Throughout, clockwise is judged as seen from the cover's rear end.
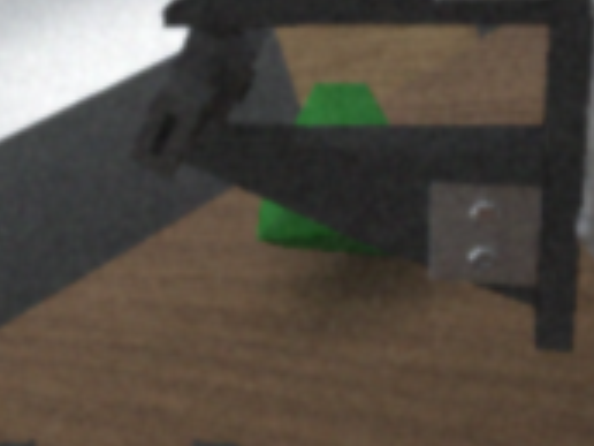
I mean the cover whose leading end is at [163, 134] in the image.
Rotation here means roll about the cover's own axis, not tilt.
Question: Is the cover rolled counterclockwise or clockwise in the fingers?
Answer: Counterclockwise
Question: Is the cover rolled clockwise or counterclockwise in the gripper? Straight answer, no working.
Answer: Counterclockwise
